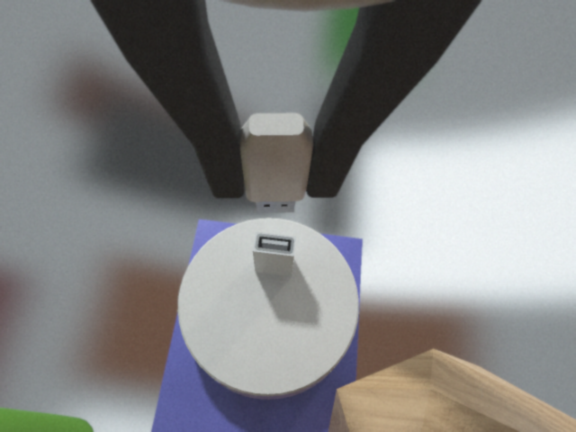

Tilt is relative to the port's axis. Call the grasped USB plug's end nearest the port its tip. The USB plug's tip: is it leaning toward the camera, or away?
away

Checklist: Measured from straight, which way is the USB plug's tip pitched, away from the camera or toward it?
The tip is pitched 3° away from the camera.

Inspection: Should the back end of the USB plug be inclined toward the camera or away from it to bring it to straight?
The back end should be inclined 3° away from the camera.

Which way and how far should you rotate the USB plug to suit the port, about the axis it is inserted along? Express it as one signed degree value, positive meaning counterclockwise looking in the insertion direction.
-8°

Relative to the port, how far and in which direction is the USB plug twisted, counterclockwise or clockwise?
It's twisted 8° counterclockwise.

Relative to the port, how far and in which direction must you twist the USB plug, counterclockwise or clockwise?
Twist it 8° clockwise.

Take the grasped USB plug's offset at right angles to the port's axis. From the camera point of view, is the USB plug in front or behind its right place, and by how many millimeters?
Behind, 0.7 mm
